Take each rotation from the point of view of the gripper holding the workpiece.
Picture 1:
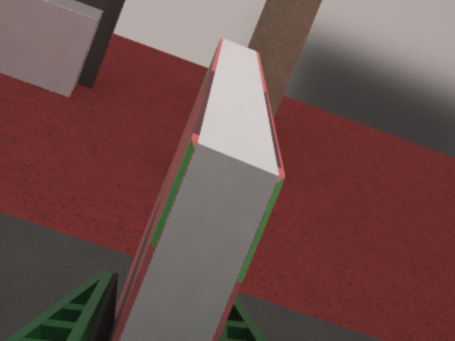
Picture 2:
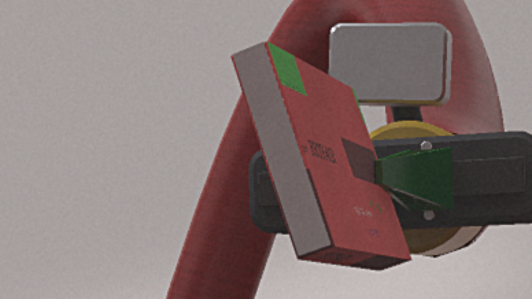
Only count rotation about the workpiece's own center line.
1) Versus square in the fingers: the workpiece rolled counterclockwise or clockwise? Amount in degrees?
Clockwise, 17 degrees
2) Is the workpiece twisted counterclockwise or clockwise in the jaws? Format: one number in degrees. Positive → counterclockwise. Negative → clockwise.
-17
